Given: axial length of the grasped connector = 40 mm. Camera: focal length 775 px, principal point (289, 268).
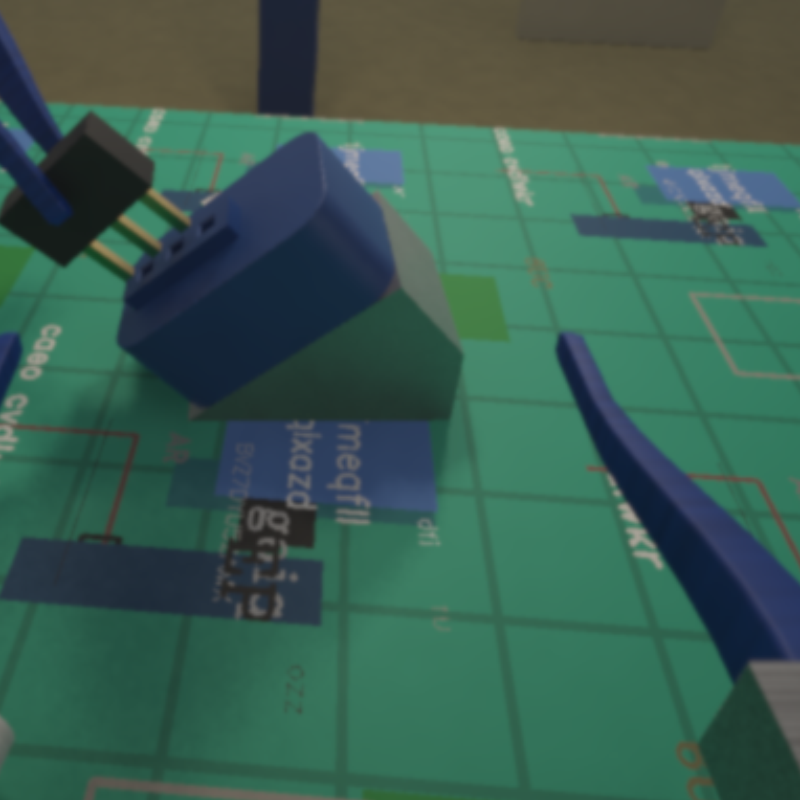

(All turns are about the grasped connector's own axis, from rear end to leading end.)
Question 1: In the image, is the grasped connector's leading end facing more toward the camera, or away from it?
Away

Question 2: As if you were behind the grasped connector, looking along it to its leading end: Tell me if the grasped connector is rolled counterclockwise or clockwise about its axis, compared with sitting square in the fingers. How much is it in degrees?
1.4° clockwise
